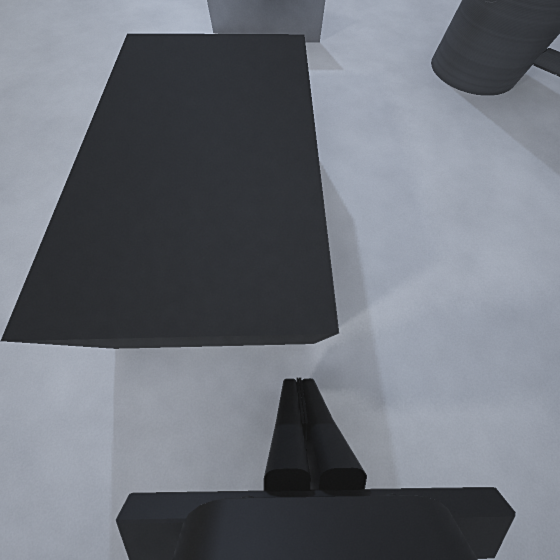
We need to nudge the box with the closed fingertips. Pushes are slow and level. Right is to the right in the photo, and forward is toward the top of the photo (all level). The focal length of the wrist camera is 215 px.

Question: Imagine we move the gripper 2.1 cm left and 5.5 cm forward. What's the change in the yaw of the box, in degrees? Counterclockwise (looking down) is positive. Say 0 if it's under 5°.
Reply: 0
